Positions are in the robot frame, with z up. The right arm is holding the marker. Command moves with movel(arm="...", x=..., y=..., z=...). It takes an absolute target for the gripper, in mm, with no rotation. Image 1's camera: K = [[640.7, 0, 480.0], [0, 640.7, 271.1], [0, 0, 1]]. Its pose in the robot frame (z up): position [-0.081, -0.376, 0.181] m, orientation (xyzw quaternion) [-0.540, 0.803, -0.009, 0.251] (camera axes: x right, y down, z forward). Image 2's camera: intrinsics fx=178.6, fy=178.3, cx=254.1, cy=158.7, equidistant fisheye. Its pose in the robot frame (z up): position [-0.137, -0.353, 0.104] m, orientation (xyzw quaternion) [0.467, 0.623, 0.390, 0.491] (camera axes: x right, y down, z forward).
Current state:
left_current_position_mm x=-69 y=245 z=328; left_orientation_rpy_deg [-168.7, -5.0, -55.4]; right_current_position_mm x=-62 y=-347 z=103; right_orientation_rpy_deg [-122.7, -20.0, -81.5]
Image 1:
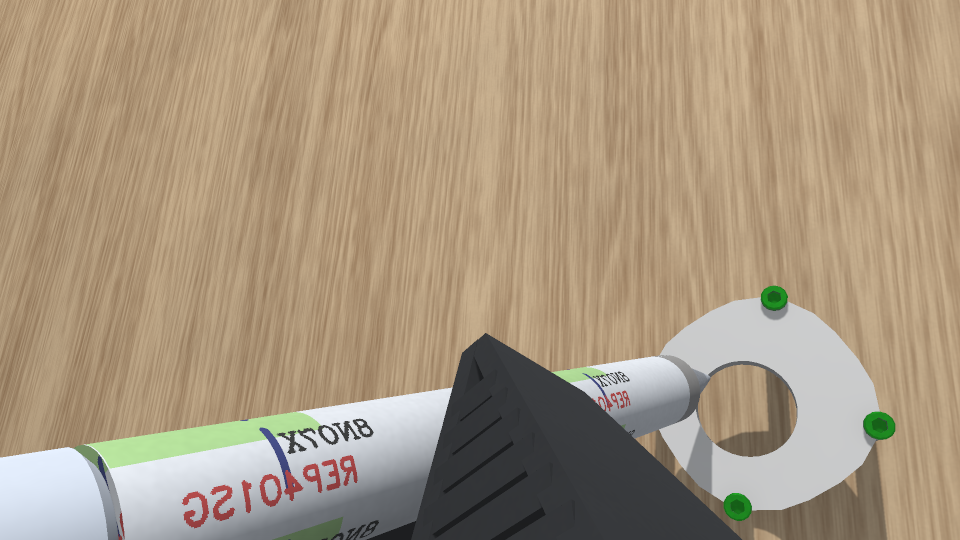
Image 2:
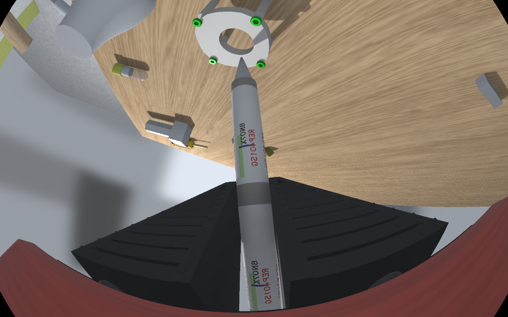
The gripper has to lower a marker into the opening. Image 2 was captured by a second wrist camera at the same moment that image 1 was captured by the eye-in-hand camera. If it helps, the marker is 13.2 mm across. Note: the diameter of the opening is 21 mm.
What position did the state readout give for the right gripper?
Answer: x=-62 y=-347 z=103

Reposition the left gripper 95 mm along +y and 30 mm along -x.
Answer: movel(arm="left", x=-99, y=340, z=328)
